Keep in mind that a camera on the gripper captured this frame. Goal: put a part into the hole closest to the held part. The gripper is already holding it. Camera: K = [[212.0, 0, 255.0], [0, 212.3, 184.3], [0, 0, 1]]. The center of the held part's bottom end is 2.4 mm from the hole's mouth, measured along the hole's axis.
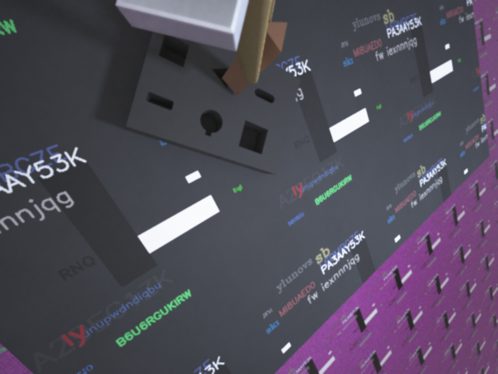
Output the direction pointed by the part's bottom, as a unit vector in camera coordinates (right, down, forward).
[-0.44, -0.02, 0.90]
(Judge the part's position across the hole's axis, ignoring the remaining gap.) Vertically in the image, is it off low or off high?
Low
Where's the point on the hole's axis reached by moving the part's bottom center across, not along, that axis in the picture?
(224, 74)
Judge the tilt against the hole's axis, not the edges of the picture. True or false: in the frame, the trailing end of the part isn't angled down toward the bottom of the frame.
True
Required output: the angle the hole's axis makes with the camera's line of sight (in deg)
28°
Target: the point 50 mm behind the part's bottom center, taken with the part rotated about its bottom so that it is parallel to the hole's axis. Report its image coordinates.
(259, 56)
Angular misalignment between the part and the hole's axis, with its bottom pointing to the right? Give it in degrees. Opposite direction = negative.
0
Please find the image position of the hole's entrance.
(224, 75)
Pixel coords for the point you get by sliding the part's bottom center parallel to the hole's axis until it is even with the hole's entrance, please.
(232, 84)
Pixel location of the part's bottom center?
(233, 83)
